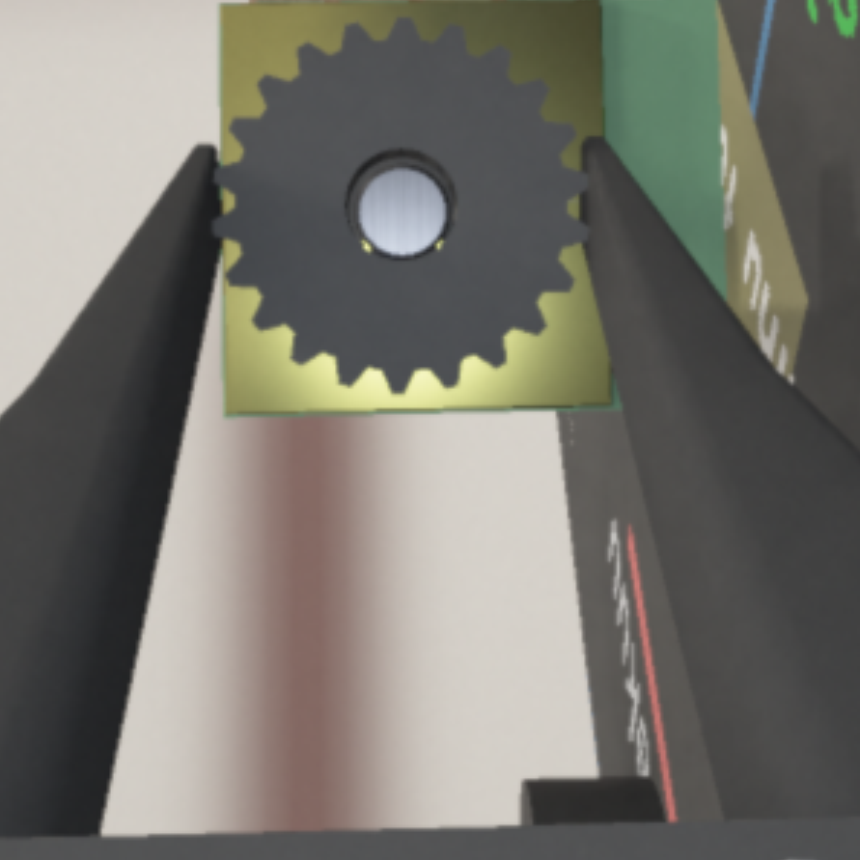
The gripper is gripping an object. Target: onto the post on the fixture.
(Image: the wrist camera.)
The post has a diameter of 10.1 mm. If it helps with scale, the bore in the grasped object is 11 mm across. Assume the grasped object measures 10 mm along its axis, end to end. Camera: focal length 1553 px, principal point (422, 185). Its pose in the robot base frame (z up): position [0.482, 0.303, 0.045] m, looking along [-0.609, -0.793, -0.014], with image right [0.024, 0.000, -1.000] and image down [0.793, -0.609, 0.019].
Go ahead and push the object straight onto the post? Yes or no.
Yes. It's lined up and straight, so slide it straight on.

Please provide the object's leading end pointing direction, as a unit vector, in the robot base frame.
[-0.55, -0.84, 0.00]

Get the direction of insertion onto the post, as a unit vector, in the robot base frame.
[-0.55, -0.84, 0.00]
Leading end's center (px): (401, 210)
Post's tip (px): (402, 211)
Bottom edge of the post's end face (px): (402, 254)
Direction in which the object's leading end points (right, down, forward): [-0.01, 0.07, 1.00]
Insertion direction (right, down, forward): [-0.01, 0.07, 1.00]

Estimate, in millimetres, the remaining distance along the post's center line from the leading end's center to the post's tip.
Unclear when looking along the axis: probably 0 to 11 mm. A look from the side would help.
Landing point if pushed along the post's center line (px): (401, 210)
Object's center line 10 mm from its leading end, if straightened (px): (401, 204)
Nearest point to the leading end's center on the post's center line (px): (402, 211)
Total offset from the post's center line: 0.2 mm
